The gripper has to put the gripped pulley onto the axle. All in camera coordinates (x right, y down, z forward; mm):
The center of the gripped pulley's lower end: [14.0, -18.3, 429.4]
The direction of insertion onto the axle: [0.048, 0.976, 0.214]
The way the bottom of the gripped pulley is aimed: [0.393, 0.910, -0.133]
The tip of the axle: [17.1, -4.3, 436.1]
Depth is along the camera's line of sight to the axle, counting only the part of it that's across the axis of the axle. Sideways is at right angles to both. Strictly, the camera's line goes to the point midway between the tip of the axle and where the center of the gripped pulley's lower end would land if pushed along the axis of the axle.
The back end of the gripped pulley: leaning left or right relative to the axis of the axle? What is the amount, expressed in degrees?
21° left
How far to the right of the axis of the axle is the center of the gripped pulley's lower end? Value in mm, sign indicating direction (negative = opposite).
-2.3
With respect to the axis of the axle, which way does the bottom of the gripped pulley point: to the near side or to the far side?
Near side
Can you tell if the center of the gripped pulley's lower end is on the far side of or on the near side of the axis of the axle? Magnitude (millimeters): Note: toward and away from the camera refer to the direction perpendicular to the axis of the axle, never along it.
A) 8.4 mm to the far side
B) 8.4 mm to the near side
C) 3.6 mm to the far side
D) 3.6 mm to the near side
D
